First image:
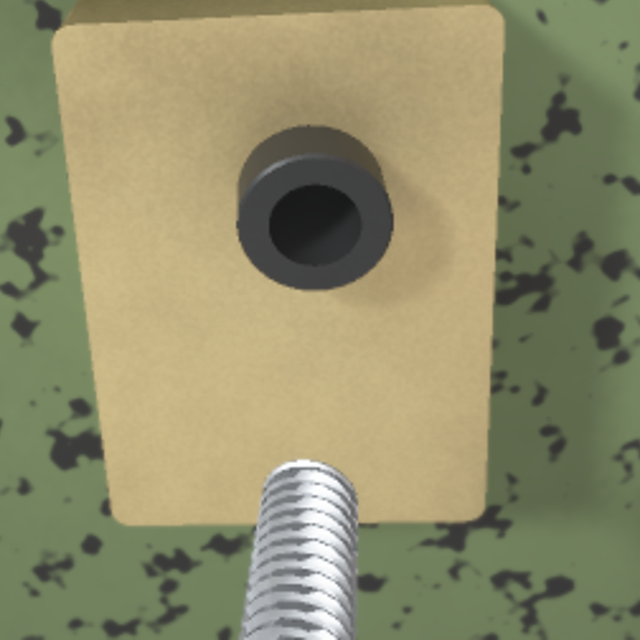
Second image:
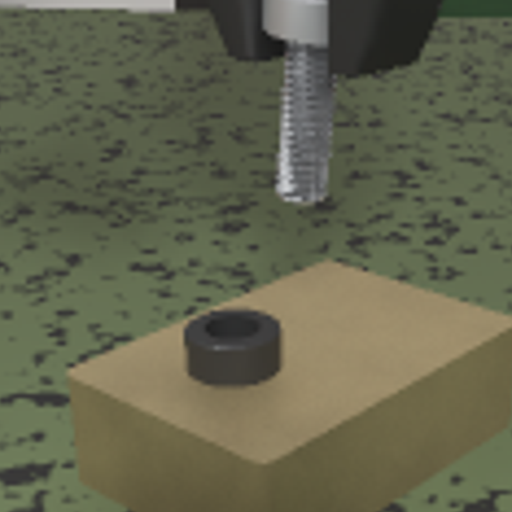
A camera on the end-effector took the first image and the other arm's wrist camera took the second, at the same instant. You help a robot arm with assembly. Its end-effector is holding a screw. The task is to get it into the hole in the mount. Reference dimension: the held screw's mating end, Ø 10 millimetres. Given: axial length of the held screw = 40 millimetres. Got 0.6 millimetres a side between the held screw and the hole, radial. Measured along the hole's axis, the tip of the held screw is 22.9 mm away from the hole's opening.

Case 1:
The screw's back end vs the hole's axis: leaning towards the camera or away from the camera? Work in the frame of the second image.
towards
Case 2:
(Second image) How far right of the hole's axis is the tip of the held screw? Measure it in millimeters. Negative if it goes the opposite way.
14
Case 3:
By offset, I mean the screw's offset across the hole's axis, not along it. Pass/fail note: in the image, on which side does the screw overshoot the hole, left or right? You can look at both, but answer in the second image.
Right
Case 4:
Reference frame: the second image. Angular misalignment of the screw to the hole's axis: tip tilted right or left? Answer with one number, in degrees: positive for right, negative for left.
-5
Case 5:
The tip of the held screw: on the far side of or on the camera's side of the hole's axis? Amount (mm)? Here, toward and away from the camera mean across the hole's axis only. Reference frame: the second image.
far side, 11 mm
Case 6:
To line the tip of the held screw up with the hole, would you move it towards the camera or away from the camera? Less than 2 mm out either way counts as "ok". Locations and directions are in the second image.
towards
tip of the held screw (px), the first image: (310,495)
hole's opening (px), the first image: (315,226)
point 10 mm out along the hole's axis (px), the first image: (321,273)
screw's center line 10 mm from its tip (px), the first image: (302,583)
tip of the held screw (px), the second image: (300,194)
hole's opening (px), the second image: (232,327)
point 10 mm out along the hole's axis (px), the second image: (230,279)
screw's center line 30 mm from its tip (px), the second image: (313,39)
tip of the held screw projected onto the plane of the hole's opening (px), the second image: (302,303)
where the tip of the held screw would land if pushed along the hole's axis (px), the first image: (298,348)
